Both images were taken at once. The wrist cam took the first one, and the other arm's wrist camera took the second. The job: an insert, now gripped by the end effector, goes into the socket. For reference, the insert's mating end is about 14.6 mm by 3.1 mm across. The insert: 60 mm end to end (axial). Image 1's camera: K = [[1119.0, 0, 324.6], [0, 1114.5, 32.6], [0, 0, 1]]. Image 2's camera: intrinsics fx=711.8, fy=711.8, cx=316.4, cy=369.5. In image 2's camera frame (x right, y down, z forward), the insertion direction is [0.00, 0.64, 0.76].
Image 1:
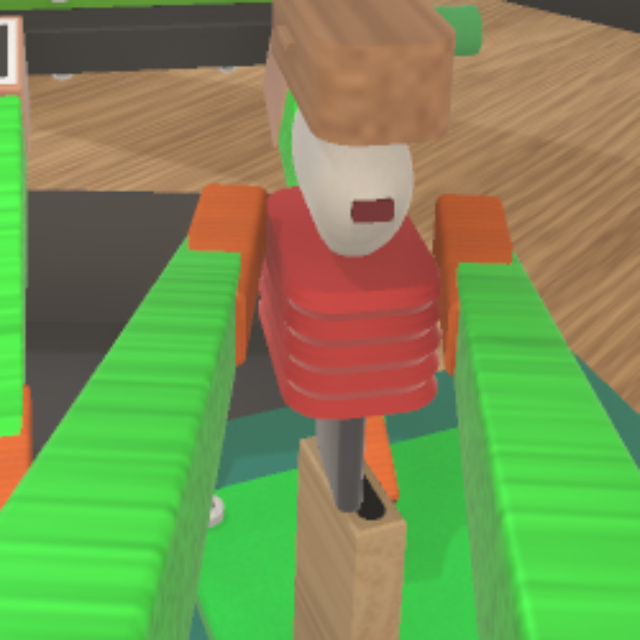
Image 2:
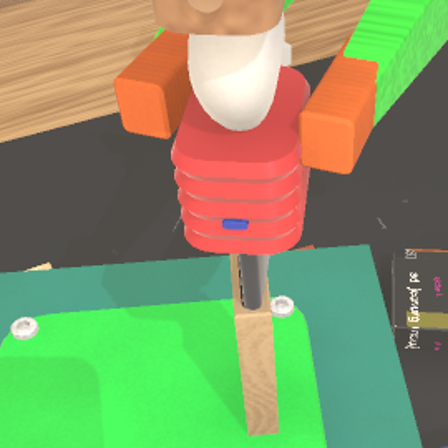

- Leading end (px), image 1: (337, 472)
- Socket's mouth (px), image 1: (350, 477)
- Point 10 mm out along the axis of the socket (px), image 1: (354, 408)
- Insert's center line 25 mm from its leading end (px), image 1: (344, 292)
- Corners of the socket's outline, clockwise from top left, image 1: (313, 442), (339, 435), (390, 515), (362, 523)
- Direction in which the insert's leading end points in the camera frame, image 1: [-0.03, 0.95, 0.31]
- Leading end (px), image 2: (257, 281)
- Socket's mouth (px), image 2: (249, 278)
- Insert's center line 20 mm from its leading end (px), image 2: (249, 185)
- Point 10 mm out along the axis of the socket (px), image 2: (245, 233)
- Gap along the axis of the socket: 0.2 mm
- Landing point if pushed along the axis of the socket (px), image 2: (257, 282)
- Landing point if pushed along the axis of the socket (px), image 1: (337, 473)

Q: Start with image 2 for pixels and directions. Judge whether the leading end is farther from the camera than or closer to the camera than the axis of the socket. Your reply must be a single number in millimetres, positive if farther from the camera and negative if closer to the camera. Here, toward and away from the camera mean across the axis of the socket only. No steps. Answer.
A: -1.1

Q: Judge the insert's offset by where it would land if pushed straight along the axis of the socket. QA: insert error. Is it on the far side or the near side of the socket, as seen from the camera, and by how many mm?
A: Near side, 1.1 mm

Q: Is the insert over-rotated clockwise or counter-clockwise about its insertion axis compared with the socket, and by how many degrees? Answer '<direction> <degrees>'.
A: clockwise 10.9

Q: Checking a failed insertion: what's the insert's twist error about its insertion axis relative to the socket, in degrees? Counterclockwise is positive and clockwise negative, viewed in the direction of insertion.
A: -10.9°

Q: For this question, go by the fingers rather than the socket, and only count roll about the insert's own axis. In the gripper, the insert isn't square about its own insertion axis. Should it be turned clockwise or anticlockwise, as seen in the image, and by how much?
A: clockwise, 14.1°

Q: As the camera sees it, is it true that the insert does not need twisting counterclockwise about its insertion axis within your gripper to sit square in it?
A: Yes

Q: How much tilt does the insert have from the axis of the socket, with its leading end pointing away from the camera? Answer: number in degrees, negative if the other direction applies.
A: 0.5

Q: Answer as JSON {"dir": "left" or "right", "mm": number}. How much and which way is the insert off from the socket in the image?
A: {"dir": "right", "mm": 1.2}

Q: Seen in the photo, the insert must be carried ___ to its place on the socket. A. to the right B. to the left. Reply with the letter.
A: B
